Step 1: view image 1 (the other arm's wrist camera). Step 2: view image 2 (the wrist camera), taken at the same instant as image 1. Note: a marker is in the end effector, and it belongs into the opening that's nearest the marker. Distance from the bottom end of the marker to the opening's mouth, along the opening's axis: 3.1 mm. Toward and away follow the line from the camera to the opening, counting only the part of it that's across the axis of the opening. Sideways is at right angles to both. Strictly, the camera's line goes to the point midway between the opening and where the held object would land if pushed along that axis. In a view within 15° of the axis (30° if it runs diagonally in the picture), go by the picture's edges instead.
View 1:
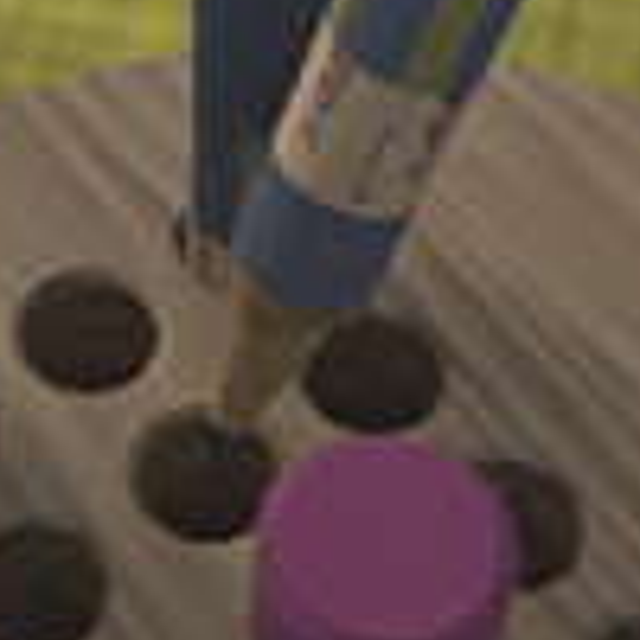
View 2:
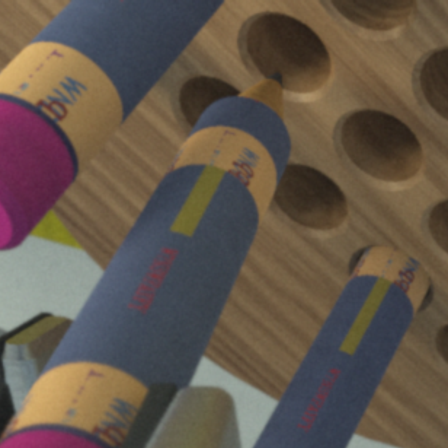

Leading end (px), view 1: (208, 464)
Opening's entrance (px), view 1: (208, 474)
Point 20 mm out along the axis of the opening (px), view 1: (212, 343)
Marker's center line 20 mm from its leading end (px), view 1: (288, 293)
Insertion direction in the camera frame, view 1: [0.02, 0.59, 0.81]
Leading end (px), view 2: (277, 76)
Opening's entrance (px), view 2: (285, 58)
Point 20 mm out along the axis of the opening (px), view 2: (222, 144)
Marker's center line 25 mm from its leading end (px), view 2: (240, 147)
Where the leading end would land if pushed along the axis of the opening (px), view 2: (287, 63)
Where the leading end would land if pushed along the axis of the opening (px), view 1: (207, 483)
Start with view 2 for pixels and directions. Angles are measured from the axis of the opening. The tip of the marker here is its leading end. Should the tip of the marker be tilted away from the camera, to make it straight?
No
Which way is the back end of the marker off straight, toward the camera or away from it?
Toward the camera, by 21°.
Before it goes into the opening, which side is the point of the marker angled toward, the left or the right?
It's angled toward the left.
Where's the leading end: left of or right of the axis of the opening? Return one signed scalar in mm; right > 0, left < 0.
1
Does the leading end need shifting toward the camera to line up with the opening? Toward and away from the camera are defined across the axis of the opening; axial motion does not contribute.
Yes
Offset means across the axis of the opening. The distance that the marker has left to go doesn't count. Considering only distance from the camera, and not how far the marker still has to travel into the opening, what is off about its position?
It is too far from the camera
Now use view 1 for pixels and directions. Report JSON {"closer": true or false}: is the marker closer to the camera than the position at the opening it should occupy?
{"closer": true}
